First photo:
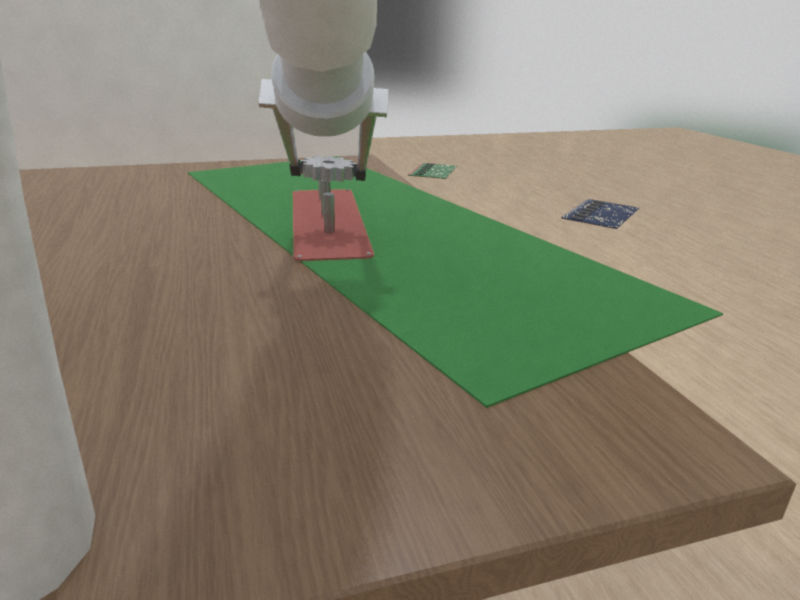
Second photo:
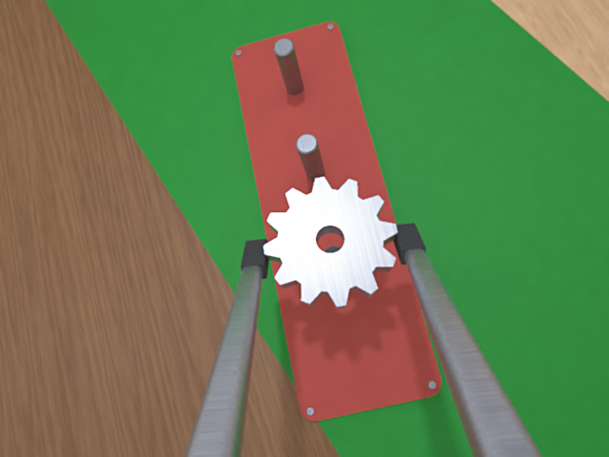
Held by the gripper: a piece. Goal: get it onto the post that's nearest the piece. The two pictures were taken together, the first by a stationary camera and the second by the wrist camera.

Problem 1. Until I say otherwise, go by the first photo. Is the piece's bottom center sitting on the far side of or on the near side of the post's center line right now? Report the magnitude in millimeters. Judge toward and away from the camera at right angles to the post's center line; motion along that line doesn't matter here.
1 mm to the far side

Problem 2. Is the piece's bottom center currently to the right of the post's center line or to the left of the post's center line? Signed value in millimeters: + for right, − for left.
0

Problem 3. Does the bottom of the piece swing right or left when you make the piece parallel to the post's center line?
right

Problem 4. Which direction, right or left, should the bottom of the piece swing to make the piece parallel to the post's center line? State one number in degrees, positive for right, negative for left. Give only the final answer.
3
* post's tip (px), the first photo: (328, 193)
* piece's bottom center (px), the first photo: (328, 175)
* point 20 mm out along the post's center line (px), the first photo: (328, 174)
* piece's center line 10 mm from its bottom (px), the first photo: (328, 165)
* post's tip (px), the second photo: (333, 257)
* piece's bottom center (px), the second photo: (330, 246)
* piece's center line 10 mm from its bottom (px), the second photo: (330, 241)
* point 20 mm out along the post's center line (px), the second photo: (330, 247)
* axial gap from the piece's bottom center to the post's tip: 19 mm
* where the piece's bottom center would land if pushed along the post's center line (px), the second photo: (334, 255)
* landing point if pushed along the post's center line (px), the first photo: (328, 193)
